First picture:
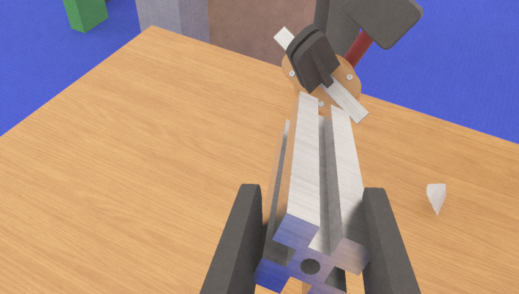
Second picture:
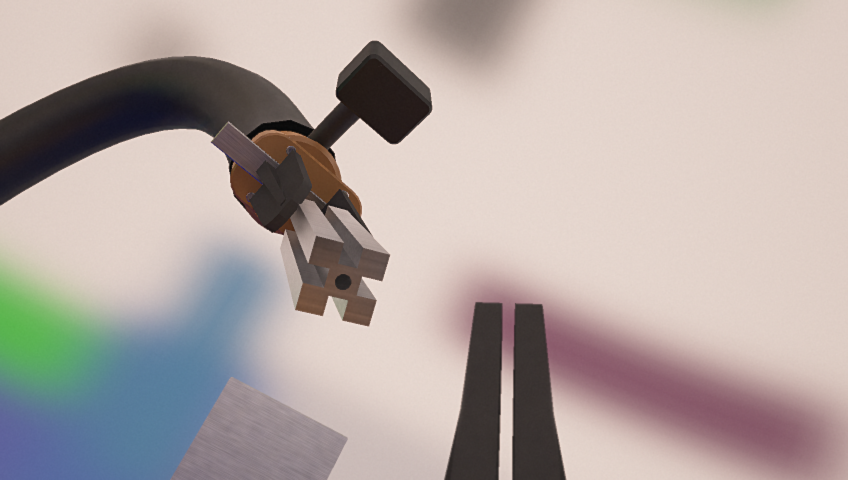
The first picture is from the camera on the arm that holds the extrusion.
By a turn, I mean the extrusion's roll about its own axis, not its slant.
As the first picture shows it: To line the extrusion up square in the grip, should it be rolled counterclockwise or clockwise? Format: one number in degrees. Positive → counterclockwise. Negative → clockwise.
25
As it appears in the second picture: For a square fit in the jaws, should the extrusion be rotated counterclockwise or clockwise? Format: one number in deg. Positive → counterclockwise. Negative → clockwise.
-25
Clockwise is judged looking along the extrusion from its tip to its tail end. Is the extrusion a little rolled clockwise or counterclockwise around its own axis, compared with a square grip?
Counterclockwise
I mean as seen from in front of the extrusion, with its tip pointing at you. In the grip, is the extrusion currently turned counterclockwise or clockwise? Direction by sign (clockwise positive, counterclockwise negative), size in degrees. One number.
-25
